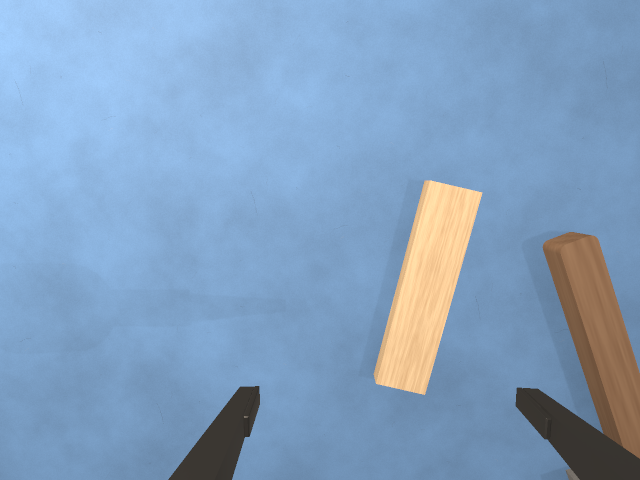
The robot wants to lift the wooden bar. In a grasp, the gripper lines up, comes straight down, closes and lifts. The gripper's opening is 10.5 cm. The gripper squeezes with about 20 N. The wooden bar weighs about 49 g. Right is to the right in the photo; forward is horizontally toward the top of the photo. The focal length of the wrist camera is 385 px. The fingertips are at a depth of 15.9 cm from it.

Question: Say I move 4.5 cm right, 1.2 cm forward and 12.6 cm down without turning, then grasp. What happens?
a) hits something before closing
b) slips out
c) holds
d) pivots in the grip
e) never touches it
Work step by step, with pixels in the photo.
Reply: Open fingertips: [351, 289] and [495, 289]
Their height above the table: 0.6 cm
Way in: clear.
The fingers overlap it by 0.8 cm from their tips.
Width at the pads: 3.9 cm
Once gripped, the pads press on it about 15° from head-on.
Weight: about 49 g
Center of mass: [424, 289], 0.1 cm horizontally from the middle of where it's gripped
The pads can hold that.
Answer: c

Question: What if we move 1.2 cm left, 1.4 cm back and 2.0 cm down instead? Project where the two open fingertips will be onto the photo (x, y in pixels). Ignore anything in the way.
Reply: [242, 399] and [466, 401]

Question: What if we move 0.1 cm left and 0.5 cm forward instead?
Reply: [257, 382] and [514, 383]

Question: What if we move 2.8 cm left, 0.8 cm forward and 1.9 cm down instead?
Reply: [205, 355] and [433, 356]

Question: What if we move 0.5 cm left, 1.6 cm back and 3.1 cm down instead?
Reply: [261, 391] and [473, 392]

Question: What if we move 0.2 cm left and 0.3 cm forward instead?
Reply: [255, 388] and [511, 389]

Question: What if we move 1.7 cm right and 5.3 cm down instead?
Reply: [306, 344] and [499, 345]

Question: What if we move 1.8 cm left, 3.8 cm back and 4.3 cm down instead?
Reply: [242, 419] and [438, 421]

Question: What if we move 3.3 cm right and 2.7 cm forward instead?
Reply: [340, 331] and [604, 332]
